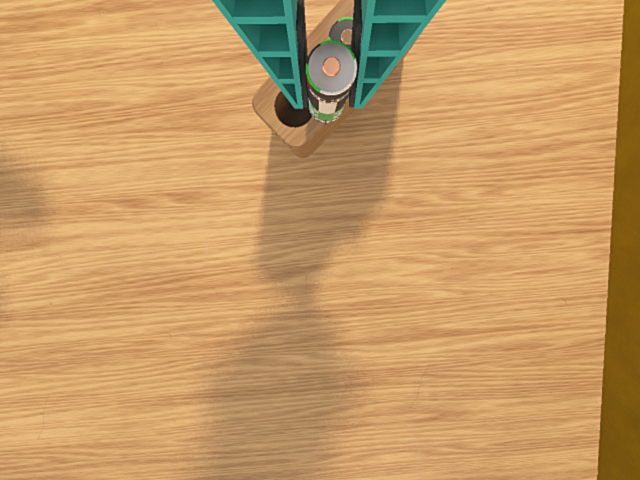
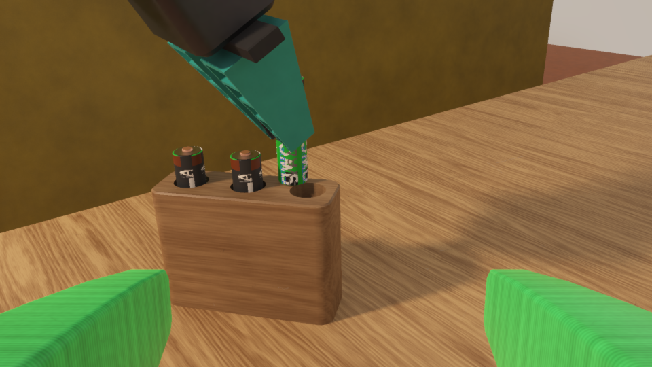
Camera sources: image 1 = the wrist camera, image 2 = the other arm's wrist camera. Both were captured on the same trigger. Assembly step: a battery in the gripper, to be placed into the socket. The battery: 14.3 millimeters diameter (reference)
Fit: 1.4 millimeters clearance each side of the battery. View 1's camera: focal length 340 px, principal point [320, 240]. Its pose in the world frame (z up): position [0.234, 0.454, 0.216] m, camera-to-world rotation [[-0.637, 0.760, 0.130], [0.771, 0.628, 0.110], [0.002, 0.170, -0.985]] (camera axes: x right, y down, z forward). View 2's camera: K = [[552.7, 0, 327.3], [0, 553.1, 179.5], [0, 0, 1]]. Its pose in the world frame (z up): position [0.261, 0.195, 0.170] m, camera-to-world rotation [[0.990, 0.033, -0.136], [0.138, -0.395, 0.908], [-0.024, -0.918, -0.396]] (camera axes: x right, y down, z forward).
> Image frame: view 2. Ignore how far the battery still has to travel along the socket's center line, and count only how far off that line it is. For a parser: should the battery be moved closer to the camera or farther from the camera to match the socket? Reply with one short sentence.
It should be moved closer to the camera.
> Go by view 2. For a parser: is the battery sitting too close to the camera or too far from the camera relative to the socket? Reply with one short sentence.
It is too far from the camera.
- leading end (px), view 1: [326, 105]
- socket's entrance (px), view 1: [294, 106]
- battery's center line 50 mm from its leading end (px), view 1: [331, 67]
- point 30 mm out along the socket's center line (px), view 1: [287, 87]
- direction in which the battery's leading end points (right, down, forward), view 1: [-0.01, -0.18, 0.98]
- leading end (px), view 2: [293, 180]
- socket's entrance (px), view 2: [307, 190]
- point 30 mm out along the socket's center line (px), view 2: [305, 128]
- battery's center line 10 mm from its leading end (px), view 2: [292, 160]
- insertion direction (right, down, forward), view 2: [0.02, 0.92, 0.40]
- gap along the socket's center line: 0.4 mm
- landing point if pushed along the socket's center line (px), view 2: [293, 180]
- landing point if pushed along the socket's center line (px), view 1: [326, 106]
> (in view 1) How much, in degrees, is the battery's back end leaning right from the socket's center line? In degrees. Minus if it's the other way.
+1
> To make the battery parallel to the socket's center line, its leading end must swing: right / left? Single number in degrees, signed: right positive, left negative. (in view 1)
+1
